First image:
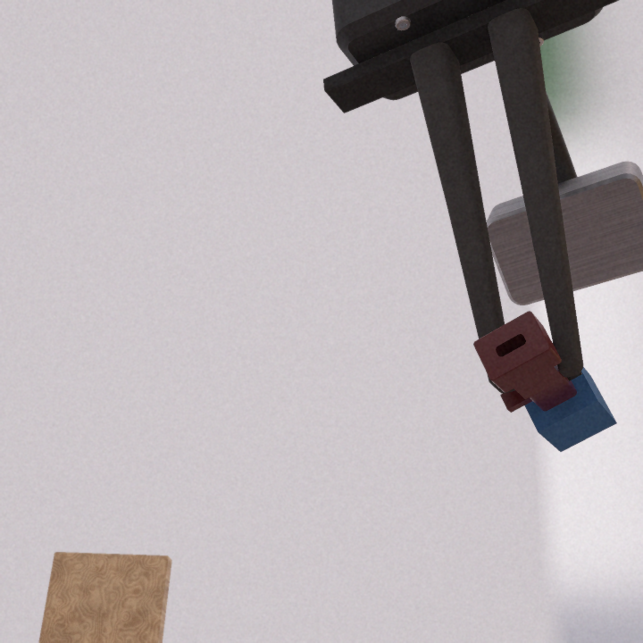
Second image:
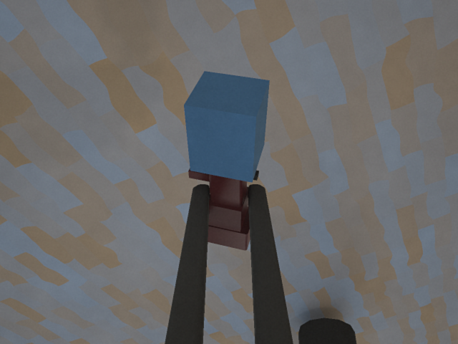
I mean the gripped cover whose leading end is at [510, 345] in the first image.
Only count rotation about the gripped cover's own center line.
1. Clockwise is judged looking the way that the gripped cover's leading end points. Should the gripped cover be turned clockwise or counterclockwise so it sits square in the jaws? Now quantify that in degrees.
Counterclockwise, 15°
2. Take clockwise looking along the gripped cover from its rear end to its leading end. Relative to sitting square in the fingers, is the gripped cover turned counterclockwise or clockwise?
Clockwise
